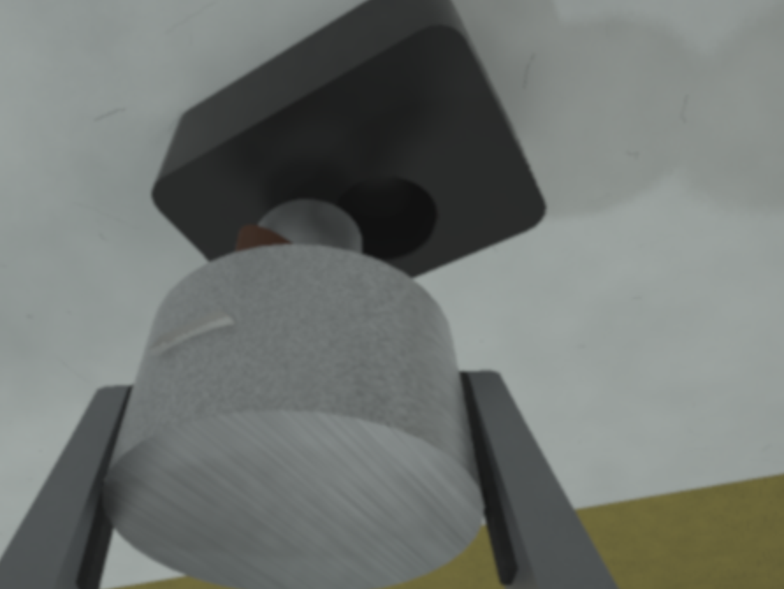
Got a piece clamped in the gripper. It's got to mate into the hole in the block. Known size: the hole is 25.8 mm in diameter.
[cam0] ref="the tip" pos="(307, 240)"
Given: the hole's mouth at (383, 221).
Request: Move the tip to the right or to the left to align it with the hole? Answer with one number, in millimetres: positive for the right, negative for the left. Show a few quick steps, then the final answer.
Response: Tip at (307, 240), hole at (383, 221)
Gap along the axis ≈ 8.2 mm
Pushed straight in, it lands at (309, 218)
Its miss has a component of 74.7 px to the left
Scale that way ≈ 4.06 px/mm
Offset = 74.7 / 4.06 = 18.4 mm
=> 18.4
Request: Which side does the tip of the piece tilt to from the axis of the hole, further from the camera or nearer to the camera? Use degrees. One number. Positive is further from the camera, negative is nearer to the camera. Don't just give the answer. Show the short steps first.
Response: If it were straight, the piece would be seen about 40° from end-on
It's seen about 40° from end-on
Its rear end leans 40 - 40 = 0°
=> 0
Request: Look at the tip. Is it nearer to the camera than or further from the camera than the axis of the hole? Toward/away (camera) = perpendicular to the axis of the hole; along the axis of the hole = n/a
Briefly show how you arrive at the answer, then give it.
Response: Tip at (307, 240), hole at (383, 221)
Gap along the axis ≈ 8.2 mm
Pushed straight in, it lands at (309, 218)
Its miss has a component of 4.1 px nearer to the camera
Scale that way ≈ 3.19 px/mm
Offset = 4.1 / 3.19 = 1.3 mm
=> nearer
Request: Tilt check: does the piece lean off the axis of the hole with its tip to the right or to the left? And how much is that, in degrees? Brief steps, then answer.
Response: Tip at (307, 240)
50 mm back along its center line: (298, 423)
If it were straight, that would be at (297, 422)
The difference has a component of 0.0 px to the right
At about 5.67 px/mm, that's 0.0 / 5.67 = 0.0 mm
Its rear end leans asin(0.0 / 50) = 0° that way
=> 0°
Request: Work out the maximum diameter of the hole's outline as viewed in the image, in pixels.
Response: 105
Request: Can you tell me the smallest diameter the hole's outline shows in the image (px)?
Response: 81
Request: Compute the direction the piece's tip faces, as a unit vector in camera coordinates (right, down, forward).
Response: [0.03, -0.65, 0.76]
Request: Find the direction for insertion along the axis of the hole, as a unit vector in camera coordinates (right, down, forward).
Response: [0.03, -0.65, 0.76]
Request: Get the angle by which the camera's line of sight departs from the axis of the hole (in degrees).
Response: 38
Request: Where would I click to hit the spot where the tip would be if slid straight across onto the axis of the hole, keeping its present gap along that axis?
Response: (385, 242)
